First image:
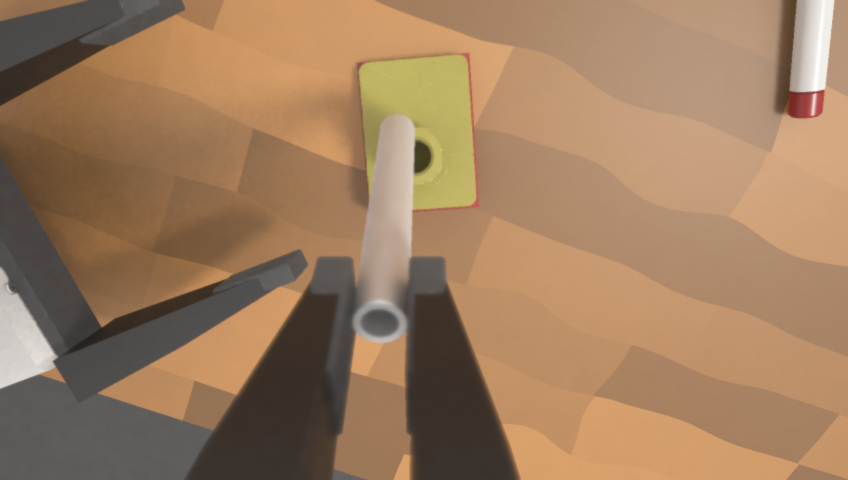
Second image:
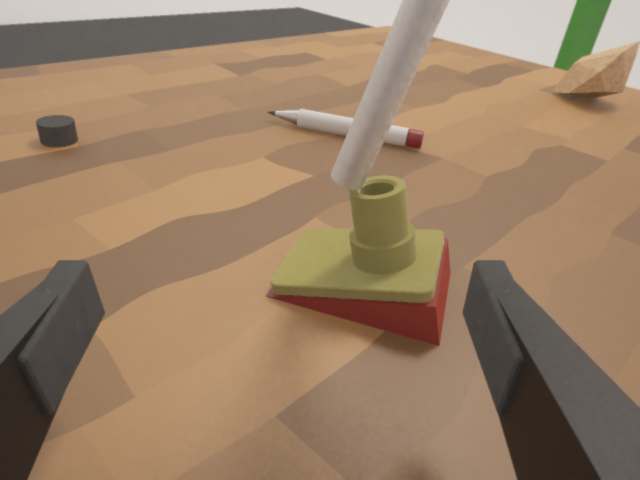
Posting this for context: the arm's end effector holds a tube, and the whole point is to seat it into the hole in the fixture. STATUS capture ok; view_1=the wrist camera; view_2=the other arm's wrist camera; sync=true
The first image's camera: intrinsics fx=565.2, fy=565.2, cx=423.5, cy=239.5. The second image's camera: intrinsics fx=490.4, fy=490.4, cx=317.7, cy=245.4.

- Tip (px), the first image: [397, 130]
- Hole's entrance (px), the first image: [414, 156]
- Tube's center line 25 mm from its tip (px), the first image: [394, 166]
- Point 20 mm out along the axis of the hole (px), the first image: [409, 153]
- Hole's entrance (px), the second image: [376, 186]
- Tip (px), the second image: [346, 179]
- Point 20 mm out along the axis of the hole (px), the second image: [370, 127]
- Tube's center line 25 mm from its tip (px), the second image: [377, 109]
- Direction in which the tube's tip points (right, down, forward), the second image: [-0.33, 0.74, 0.58]
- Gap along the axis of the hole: 5 mm
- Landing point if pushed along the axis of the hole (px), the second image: [348, 192]
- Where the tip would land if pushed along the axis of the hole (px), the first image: [398, 131]
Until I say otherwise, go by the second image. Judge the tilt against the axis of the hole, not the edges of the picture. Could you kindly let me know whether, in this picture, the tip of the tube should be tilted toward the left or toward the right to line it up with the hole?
The tip should be tilted toward the right.
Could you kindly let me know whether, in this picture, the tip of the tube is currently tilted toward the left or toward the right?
The tip is tilted toward the left.
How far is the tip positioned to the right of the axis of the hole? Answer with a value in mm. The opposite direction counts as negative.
-9
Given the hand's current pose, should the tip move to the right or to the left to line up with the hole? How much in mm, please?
9 mm right
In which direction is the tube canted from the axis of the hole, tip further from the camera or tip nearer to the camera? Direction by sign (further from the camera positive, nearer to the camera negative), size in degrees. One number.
8
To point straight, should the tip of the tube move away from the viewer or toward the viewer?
toward
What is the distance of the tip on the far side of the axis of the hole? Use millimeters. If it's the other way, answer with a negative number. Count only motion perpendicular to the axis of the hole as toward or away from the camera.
-2
